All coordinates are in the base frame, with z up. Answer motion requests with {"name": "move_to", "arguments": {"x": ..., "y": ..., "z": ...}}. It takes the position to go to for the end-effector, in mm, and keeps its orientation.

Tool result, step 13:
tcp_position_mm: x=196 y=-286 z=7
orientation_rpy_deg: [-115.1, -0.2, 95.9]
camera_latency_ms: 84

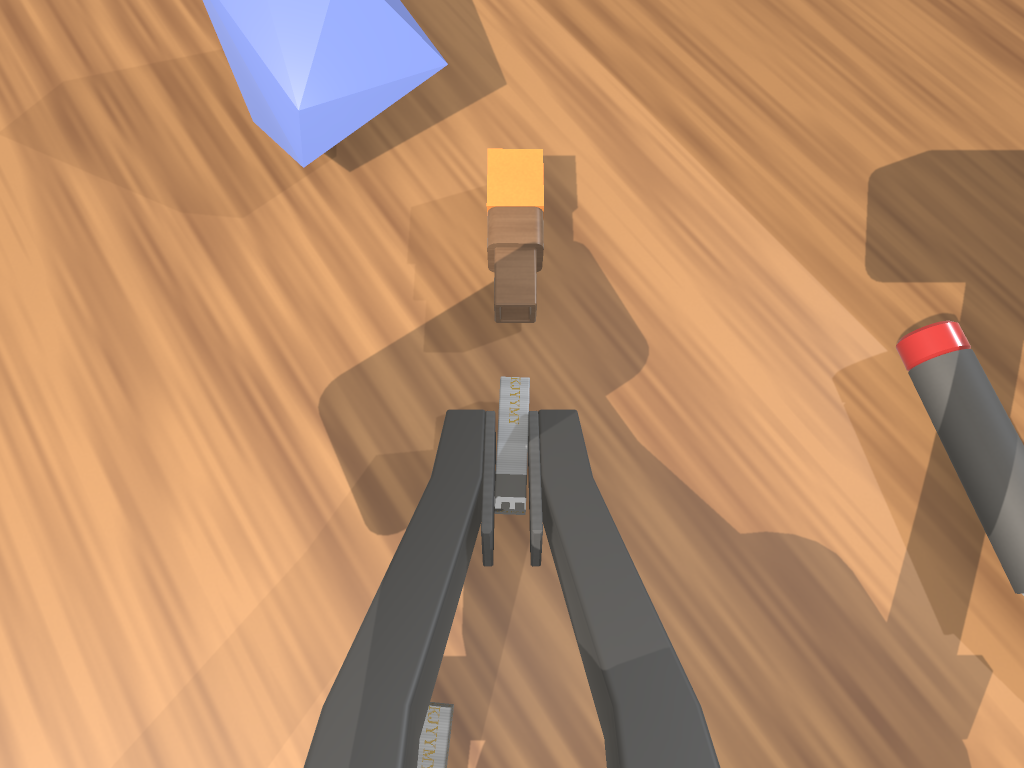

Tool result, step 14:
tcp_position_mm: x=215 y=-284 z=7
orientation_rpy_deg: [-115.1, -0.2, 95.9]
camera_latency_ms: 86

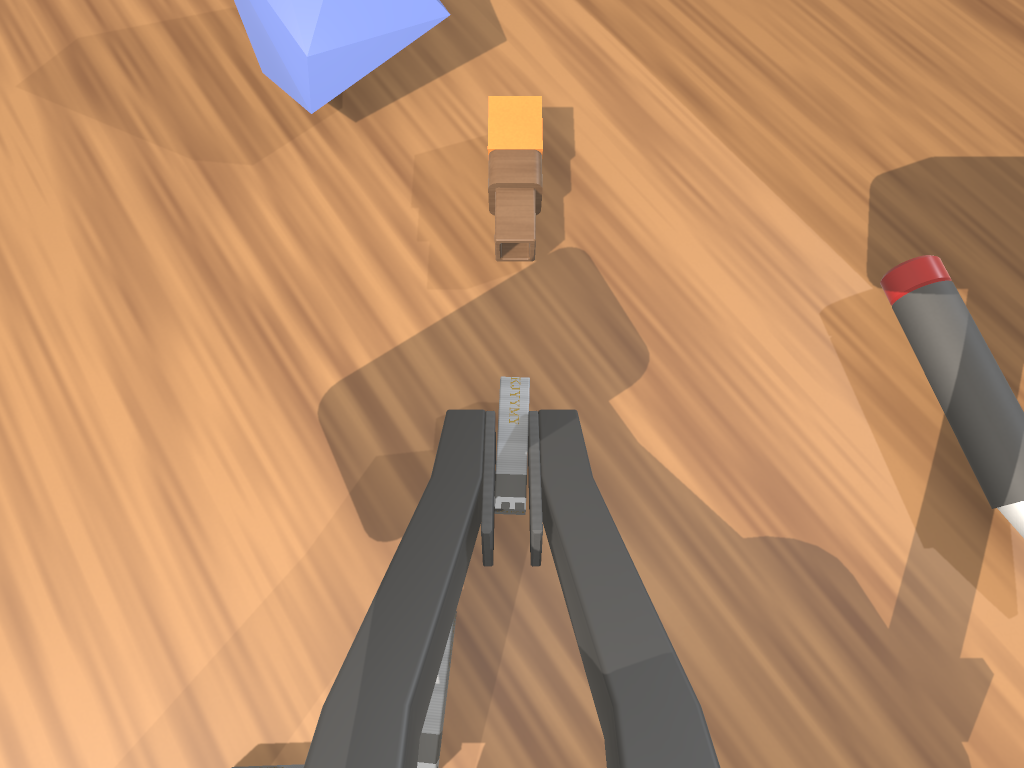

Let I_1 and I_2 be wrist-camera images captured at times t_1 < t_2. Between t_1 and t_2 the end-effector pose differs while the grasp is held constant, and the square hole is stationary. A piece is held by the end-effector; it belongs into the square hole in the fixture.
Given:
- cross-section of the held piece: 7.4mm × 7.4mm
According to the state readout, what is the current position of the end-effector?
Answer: x=215 y=-284 z=7
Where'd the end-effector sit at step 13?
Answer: x=196 y=-286 z=7
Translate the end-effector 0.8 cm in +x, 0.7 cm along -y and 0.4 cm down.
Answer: {"name": "move_to", "arguments": {"x": 223, "y": -291, "z": 3}}
